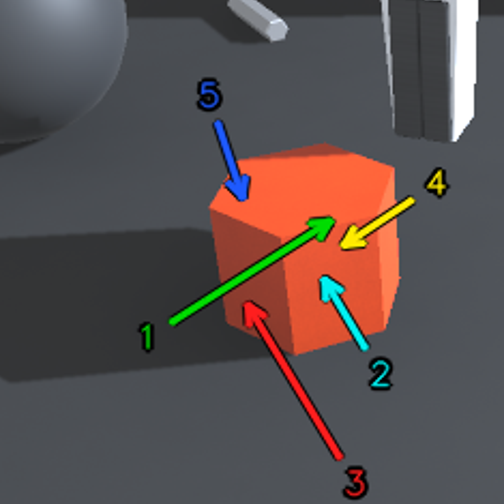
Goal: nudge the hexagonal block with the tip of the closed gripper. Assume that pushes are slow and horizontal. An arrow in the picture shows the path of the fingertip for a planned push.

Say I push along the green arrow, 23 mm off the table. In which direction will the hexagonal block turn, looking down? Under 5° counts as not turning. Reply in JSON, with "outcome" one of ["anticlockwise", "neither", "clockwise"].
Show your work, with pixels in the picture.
The push goes from (172, 321) to (330, 221).
In the picture, it goes mostly right.
The center of mass is at (310, 245). Projected to the push's height, it's at (308, 223).
The push's line passes below the center of mass.
Pushing right, below the center of mass, turns it counterclockwise.
Answer: {"outcome": "anticlockwise"}
